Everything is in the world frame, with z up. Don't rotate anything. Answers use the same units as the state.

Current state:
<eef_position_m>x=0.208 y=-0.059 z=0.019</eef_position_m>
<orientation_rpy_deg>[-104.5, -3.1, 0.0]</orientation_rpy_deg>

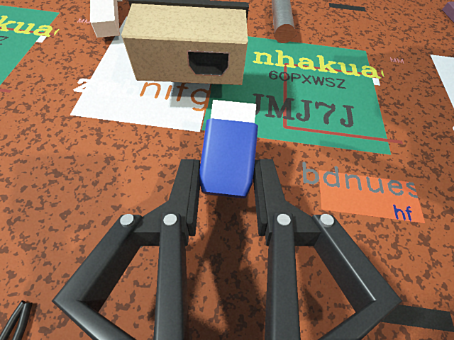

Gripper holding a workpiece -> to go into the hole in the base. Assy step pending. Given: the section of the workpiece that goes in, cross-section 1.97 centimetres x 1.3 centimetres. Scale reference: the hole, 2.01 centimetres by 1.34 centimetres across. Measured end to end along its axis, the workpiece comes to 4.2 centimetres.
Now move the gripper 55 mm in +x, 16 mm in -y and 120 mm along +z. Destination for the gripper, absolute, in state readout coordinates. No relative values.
x=0.263 y=-0.075 z=0.139
